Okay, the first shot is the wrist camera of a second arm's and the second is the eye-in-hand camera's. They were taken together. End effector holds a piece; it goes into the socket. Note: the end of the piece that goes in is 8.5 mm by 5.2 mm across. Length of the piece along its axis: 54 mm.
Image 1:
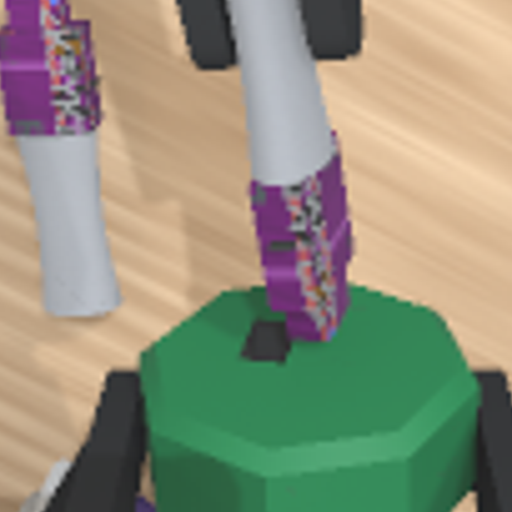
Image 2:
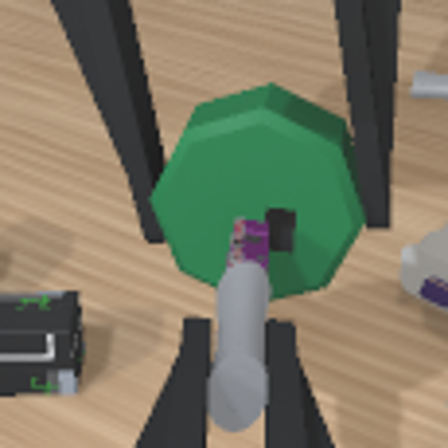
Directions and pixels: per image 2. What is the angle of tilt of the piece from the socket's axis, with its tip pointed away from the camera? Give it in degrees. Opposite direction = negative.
3
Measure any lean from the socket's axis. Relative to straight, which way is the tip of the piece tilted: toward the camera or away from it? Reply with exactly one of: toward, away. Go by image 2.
away
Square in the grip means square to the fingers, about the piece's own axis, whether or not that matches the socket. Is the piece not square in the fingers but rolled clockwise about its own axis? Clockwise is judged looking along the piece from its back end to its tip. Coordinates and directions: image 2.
Yes
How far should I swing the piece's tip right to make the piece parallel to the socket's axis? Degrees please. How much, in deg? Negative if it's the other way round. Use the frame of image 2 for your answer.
6
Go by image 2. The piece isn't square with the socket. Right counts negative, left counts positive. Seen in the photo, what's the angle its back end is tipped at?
-6°
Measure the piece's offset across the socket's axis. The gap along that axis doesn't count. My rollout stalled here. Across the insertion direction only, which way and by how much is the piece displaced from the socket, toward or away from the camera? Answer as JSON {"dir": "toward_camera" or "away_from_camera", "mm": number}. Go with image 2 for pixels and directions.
{"dir": "away_from_camera", "mm": 3.0}
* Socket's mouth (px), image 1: (269, 340)
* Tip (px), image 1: (320, 322)
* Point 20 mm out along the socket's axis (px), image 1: (262, 196)
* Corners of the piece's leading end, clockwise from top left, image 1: (311, 303), (349, 305), (330, 341), (291, 339)
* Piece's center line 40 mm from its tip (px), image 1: (269, 19)
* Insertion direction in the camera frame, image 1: [0.03, 0.89, 0.45]
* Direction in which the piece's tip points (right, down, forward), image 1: [0.15, 0.88, 0.45]
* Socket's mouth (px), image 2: (279, 230)
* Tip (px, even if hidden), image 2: (246, 240)
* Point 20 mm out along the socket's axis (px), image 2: (266, 279)
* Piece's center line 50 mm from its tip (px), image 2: (238, 379)
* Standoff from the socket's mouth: 2.2 mm
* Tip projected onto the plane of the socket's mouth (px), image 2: (247, 235)
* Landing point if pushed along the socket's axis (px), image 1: (321, 337)
